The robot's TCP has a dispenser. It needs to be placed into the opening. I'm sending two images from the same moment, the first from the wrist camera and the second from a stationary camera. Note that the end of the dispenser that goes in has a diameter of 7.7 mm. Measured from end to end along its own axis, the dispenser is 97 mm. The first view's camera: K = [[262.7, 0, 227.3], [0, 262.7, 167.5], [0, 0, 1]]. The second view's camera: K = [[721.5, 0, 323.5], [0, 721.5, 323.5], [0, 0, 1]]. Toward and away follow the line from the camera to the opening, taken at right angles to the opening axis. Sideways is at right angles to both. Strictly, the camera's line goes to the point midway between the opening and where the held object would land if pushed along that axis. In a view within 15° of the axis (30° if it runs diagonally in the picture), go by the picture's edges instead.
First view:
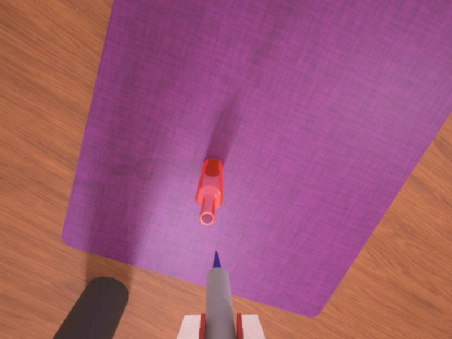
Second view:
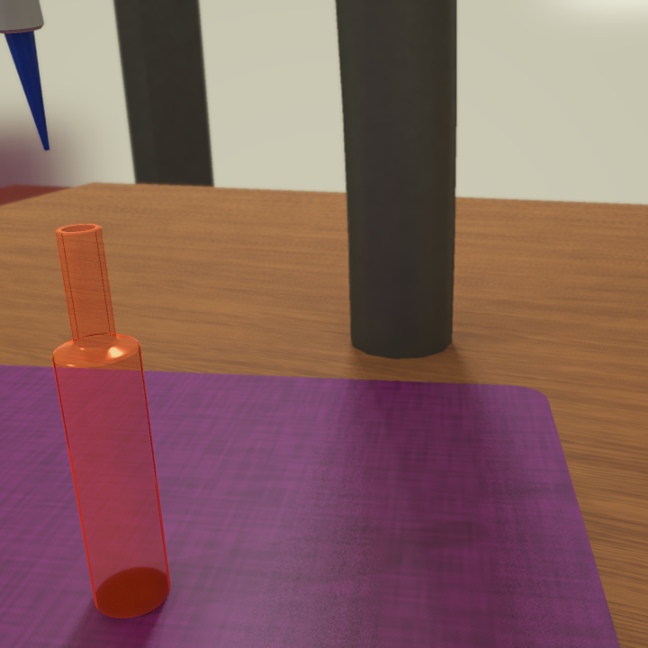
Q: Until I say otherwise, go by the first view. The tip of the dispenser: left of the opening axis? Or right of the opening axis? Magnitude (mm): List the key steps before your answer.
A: Tip at (216,252), opening at (207,218)
Gap along the axis ≈ 19.7 mm
Pushed straight in, it lands at (216,236)
Its miss has a component of 10.9 px right
Scale that way ≈ 1.27 px/mm
Offset = 10.9 / 1.27 = 8.6 mm
Answer: Right, 8.6 mm
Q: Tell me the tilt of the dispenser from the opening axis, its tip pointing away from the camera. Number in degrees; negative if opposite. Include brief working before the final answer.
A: Tip at (216,252)
50 mm back along its center line: (218,295)
If it were straight, that would be at (214,309)
The difference has a component of 12.4 px closer to the camera
At about 1.44 px/mm, that's 12.4 / 1.44 = 8.6 mm
Its rear end leans asin(8.6 / 50) = 10° that way, so its tip points farther from the camera
Answer: 10
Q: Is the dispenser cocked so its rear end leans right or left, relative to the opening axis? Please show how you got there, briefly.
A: Tip at (216,252)
50 mm back along its center line: (218,295)
If it were straight, that would be at (214,309)
The difference has a component of 3.1 px right
At about 1.83 px/mm, that's 3.1 / 1.83 = 1.7 mm
Its rear end leans asin(1.7 / 50) = 2° that way, so its tip points left
Answer: Right
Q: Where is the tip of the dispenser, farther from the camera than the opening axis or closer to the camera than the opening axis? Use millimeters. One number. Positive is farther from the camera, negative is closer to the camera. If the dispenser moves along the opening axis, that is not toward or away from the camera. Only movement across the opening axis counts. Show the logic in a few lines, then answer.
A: The first view: tip at (216,252), opening at (207,218)
The second view: tip at (47,149), opening at (78,228)
Let g be the gap along the axis, d the offset away from the first view's camera, and s the offset to the right in the first view
s ≈ 8.6 mm
In the first view it looks 23.2 mm out along the axis: 0.5 g + 0.87 d - 0.04 s = 23.2
In the second view it looks 22.7 mm out along the axis: 0.98 g + 0.2 d + 0.04 s = 22.7
Solving: g = 19.6 mm, d = 15.8 mm
Answer: 15.8
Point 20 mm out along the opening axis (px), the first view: (205,232)
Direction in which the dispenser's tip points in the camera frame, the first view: [-0.07, -0.16, 0.99]
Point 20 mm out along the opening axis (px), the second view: (67,154)
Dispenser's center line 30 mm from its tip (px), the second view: (20,37)
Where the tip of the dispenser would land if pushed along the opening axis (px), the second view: (57,218)
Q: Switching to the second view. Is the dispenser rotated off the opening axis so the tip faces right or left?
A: Right
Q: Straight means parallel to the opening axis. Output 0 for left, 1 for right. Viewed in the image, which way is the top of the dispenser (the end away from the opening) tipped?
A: 0
